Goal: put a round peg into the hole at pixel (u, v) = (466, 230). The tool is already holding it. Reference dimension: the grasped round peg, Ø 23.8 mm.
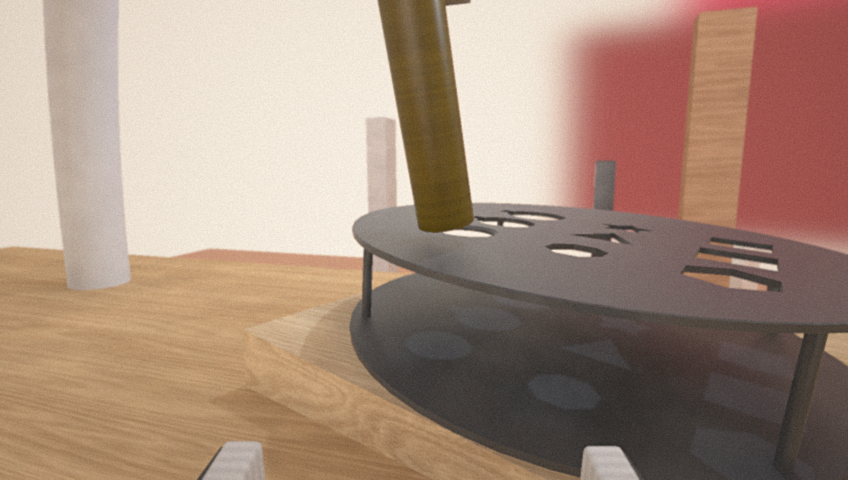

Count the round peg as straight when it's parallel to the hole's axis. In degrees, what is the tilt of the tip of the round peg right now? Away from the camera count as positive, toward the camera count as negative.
+10°
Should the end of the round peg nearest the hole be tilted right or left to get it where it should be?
left
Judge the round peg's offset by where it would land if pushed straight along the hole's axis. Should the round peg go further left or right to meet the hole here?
right
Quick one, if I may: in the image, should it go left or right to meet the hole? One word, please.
right
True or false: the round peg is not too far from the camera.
True
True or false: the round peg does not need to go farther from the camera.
False
